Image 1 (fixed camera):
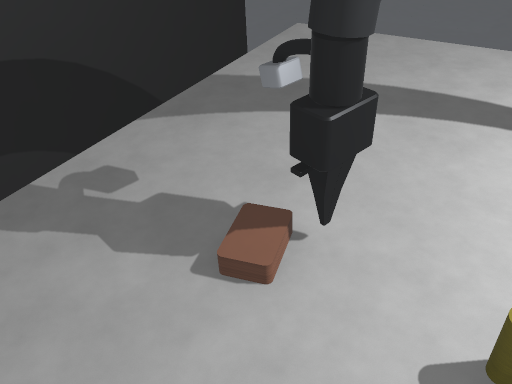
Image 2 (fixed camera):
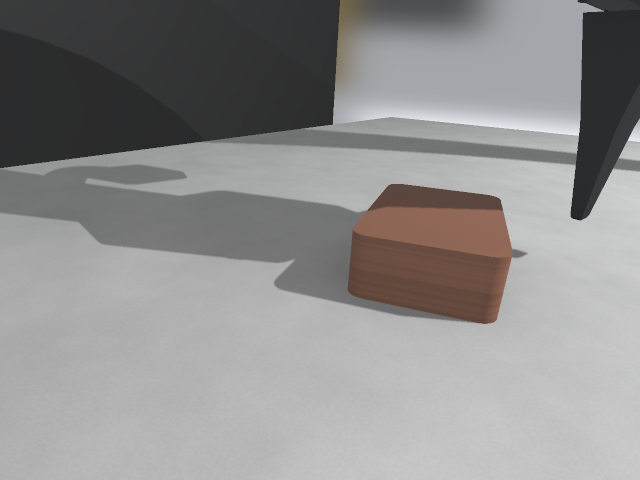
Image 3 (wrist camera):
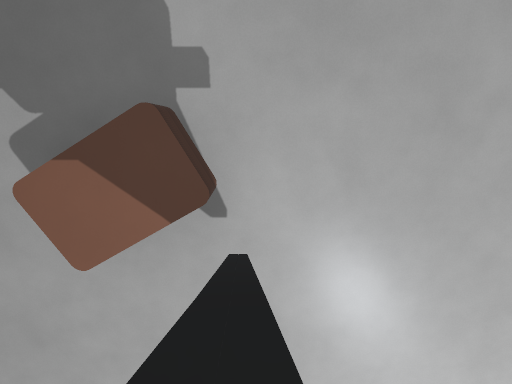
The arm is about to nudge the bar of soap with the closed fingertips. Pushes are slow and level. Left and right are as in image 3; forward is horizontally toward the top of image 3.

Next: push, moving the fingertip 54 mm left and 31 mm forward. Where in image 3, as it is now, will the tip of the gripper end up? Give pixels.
[138, 205]

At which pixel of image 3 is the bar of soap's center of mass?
[123, 187]

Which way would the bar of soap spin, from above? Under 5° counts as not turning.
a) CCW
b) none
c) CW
b

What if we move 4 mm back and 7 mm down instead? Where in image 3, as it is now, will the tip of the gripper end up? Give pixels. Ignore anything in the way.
[239, 256]

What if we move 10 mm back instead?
[238, 272]
